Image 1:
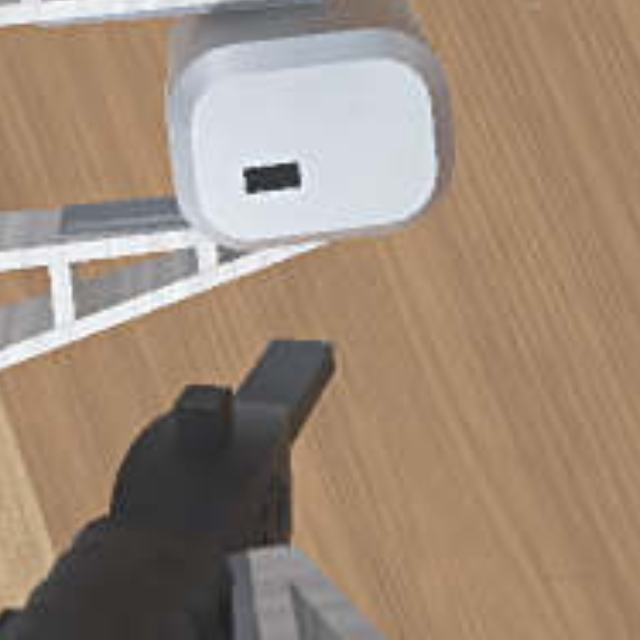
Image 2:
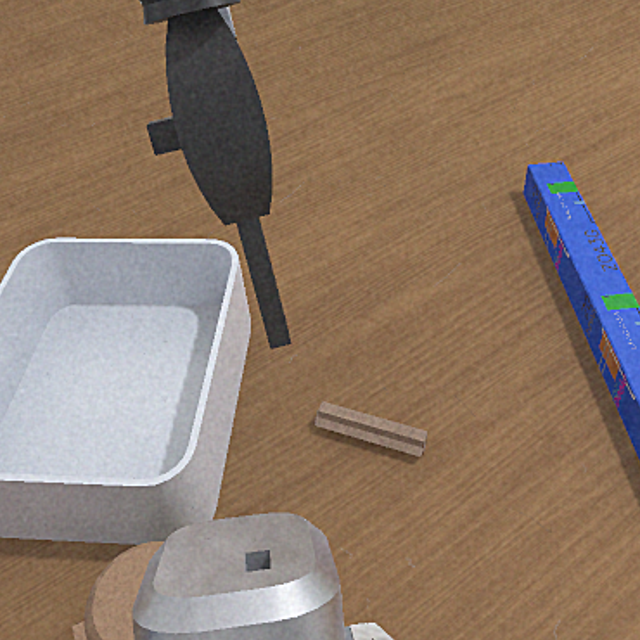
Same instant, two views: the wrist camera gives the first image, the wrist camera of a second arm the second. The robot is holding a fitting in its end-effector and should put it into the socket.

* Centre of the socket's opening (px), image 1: (272, 178)
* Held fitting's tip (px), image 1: (304, 353)
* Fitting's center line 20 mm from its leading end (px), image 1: (221, 484)
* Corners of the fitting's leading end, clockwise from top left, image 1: (273, 337), (334, 341), (335, 369), (275, 365)
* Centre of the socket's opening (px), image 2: (257, 560)
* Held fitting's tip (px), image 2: (279, 337)
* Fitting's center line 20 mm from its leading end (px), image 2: (228, 147)
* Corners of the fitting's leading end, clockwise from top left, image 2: (268, 331), (287, 326), (291, 344), (270, 349)
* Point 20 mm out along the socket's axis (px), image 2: (239, 357)
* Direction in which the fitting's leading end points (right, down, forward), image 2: [0.22, 0.93, 0.29]
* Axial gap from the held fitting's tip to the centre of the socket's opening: 21.6 mm
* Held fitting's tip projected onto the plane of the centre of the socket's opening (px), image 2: (299, 553)
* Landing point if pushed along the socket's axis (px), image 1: (282, 220)
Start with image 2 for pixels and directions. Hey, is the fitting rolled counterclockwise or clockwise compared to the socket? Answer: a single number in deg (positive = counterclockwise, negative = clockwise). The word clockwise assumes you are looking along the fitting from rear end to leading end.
-1.8
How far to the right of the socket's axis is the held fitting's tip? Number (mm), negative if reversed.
4.2
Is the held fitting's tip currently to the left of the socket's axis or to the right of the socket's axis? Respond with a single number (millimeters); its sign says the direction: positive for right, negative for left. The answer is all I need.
4.2
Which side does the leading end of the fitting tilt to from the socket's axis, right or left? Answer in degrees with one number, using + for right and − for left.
9.5
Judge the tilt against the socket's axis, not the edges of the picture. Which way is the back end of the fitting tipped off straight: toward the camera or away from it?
The back end is tipped toward the camera.
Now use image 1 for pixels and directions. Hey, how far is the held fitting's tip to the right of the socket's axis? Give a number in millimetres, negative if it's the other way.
0.2
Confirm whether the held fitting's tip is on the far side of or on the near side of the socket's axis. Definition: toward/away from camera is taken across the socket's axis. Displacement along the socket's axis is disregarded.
Far side
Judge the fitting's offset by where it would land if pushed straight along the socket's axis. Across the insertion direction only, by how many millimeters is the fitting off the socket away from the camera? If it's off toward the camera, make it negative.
+4.2 mm
